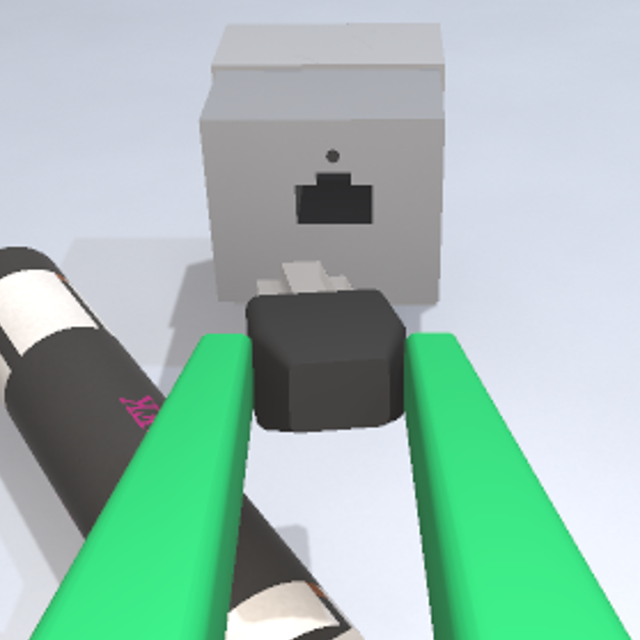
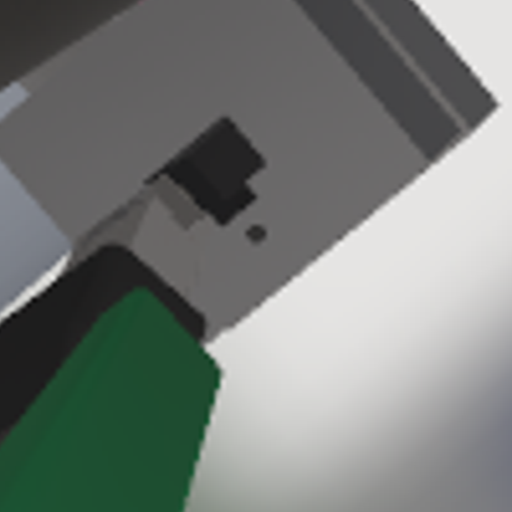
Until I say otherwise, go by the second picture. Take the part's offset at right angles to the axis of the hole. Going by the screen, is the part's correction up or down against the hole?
The correction is down on the screen.
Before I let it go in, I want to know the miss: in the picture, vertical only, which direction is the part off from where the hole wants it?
Up
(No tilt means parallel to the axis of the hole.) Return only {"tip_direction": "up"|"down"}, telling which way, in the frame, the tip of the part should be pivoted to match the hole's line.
{"tip_direction": "down"}
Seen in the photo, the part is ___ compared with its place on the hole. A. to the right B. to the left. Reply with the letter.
A
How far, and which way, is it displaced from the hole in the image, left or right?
3 mm right
